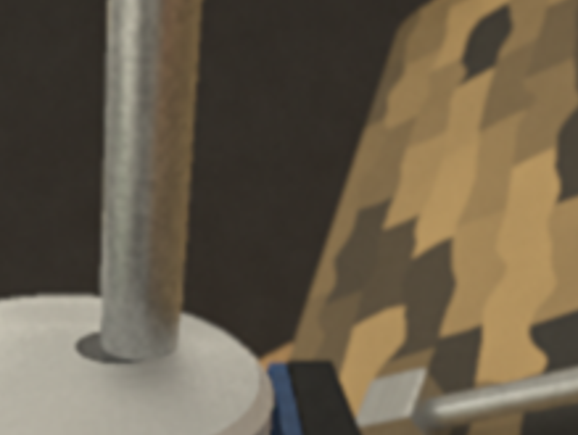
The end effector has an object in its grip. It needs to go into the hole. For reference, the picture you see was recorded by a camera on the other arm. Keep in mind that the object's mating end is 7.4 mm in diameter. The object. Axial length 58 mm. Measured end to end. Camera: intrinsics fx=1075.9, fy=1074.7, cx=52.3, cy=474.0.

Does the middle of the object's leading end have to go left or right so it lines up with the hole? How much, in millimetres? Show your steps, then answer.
Leading end at (139, 343), hole at (115, 346)
Gap along the axis ≈ 1.8 mm
Pushed straight in, it lands at (138, 360)
Its miss has a component of 23.3 px right
Scale that way ≈ 10.41 px/mm
Offset = 23.3 / 10.41 = 2.2 mm
Answer: Left, 2.2 mm

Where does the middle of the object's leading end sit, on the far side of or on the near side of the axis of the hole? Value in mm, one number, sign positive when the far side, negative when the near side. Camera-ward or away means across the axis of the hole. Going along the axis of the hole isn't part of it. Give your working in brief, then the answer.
Leading end at (139, 343), hole at (115, 346)
Gap along the axis ≈ 1.8 mm
Pushed straight in, it lands at (138, 360)
Its miss has a component of 13.0 px to the near side
Scale that way ≈ 4.36 px/mm
Offset = 13.0 / 4.36 = 3.0 mm
Answer: -3.0

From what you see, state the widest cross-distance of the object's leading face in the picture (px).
78 px

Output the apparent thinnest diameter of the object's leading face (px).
32 px

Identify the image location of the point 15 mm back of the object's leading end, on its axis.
(146, 184)

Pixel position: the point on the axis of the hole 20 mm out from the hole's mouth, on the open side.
(122, 138)

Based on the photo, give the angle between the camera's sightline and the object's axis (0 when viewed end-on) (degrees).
66 degrees

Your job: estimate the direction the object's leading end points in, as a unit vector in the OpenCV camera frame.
[0.00, 0.86, 0.52]

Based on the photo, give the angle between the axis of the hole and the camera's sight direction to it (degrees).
66 degrees

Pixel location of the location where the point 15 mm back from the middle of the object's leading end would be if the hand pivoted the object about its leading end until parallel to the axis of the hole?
(146, 184)
